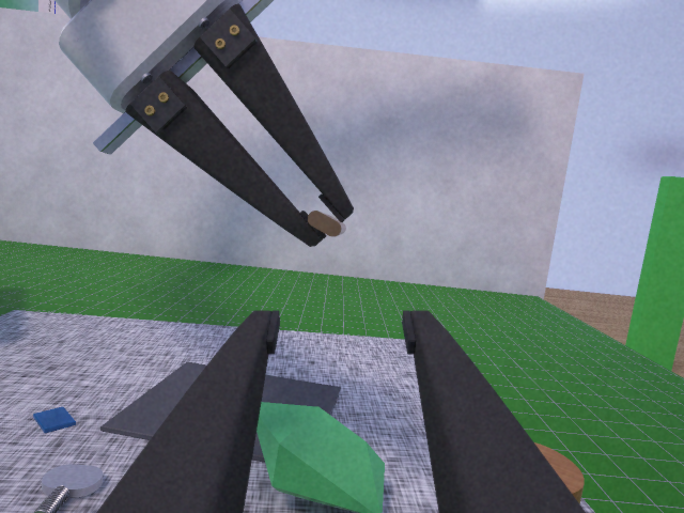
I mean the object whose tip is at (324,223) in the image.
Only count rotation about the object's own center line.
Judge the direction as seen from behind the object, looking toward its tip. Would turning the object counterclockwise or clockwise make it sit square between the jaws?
Counterclockwise
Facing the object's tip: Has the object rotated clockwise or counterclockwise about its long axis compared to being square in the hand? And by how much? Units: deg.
19° counterclockwise
